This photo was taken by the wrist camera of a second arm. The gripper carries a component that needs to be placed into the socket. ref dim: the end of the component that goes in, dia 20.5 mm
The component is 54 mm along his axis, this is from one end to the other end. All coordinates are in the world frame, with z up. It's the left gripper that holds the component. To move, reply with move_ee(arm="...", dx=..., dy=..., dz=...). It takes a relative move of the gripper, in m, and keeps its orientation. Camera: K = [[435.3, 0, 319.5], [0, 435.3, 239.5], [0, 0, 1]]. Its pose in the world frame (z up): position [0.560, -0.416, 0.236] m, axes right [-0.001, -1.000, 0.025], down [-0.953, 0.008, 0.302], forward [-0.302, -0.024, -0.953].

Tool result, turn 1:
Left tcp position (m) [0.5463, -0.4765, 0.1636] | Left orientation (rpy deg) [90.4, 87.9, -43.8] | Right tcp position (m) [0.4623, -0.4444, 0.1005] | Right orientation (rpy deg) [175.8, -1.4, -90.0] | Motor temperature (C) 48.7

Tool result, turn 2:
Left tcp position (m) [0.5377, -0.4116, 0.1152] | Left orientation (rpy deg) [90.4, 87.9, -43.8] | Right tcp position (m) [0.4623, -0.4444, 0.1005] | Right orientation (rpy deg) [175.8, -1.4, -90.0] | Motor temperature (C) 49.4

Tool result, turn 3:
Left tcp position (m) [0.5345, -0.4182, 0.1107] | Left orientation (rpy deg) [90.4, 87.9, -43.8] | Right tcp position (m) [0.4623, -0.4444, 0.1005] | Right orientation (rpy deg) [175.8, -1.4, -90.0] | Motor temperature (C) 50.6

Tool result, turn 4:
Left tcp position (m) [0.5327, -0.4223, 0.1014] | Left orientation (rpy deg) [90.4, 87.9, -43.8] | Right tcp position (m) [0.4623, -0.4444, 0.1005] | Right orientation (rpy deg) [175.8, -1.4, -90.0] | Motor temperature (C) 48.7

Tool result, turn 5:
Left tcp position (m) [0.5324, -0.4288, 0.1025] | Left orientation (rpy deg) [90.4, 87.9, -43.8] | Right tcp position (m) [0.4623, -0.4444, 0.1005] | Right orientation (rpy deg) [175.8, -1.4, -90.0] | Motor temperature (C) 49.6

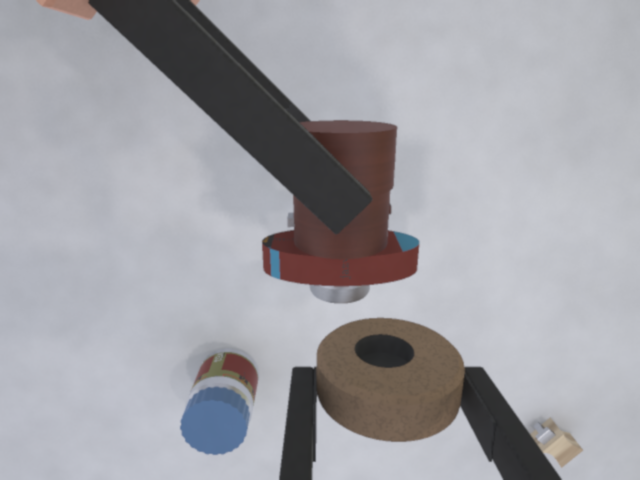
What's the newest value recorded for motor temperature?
49.6 C
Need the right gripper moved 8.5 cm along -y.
move_ee(arm="right", dx=0.0000, dy=-0.0850, dz=0.0000)
